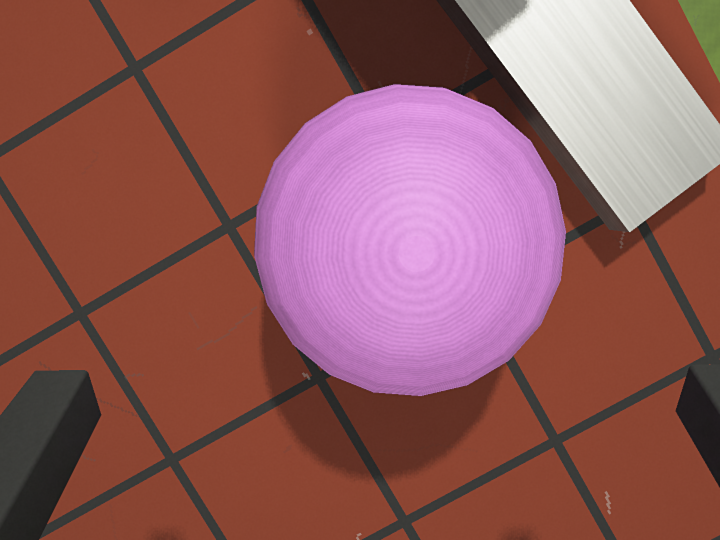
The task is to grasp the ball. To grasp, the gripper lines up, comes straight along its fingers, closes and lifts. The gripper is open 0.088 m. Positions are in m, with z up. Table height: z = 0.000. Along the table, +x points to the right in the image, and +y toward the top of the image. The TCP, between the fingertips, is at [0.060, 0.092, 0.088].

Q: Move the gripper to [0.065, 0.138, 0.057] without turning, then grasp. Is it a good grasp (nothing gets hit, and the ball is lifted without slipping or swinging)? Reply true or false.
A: false

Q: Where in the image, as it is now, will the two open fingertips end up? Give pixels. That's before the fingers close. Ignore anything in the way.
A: [181, 116] and [644, 108]

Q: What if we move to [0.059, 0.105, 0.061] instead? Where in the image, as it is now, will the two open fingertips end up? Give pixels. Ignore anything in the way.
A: [147, 288] and [613, 283]

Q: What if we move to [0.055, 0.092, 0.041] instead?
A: [163, 331] and [558, 327]

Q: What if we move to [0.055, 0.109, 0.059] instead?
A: [127, 268] and [587, 262]
